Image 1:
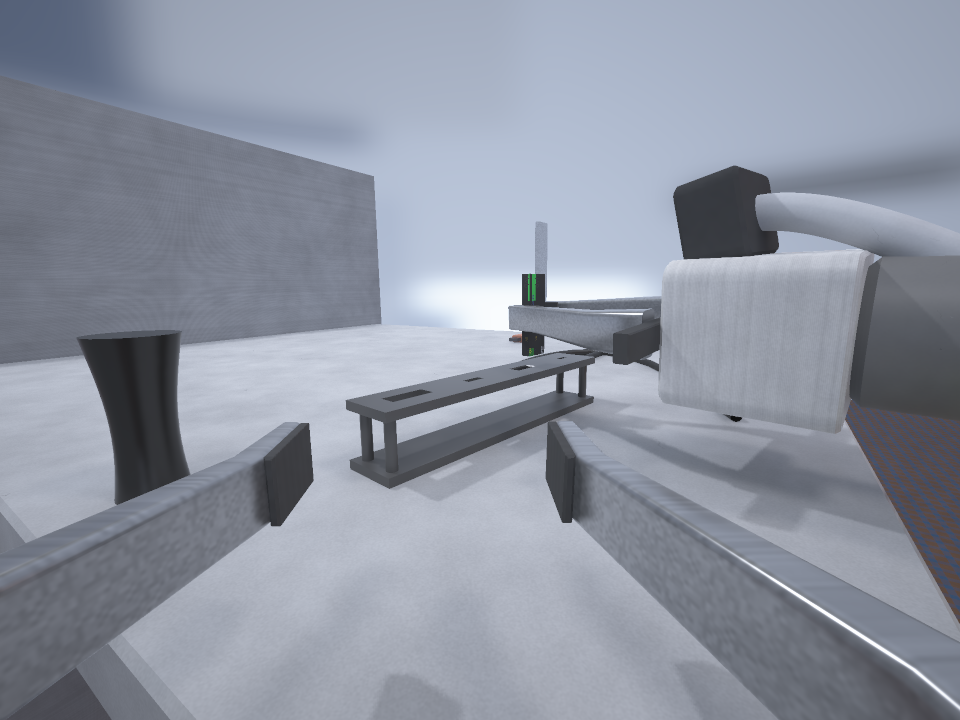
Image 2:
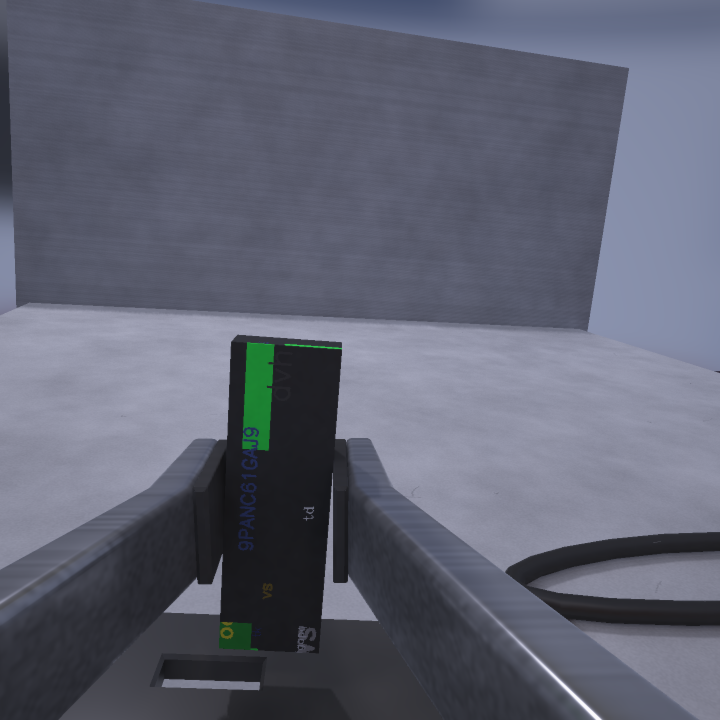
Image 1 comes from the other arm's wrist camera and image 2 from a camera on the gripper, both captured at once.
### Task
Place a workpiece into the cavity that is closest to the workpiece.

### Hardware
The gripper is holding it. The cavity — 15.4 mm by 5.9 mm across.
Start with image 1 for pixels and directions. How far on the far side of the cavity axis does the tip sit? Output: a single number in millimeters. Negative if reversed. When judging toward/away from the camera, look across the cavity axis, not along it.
6.8
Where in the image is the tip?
(533, 354)
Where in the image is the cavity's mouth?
(522, 367)
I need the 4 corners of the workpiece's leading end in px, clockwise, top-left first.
(521, 355), (537, 352), (544, 353), (529, 356)
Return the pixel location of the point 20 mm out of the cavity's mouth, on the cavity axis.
(523, 332)
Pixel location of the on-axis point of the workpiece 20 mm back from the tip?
(533, 319)
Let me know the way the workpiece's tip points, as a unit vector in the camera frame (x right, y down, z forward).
[0.01, 0.99, 0.17]
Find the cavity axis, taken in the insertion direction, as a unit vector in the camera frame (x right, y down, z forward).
[0.01, 0.99, 0.17]
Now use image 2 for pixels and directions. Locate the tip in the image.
(270, 639)
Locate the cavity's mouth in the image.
(210, 671)
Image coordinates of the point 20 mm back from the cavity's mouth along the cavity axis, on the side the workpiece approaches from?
(215, 552)
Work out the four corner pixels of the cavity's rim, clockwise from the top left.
(164, 655), (263, 659), (259, 687), (154, 683)
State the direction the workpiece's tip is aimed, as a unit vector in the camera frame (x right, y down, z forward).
[-0.08, 0.98, 0.20]
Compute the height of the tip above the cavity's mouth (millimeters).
6.4
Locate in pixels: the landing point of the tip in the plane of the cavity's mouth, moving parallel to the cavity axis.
(268, 676)
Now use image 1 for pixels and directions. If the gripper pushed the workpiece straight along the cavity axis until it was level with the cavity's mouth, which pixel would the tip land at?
(533, 365)
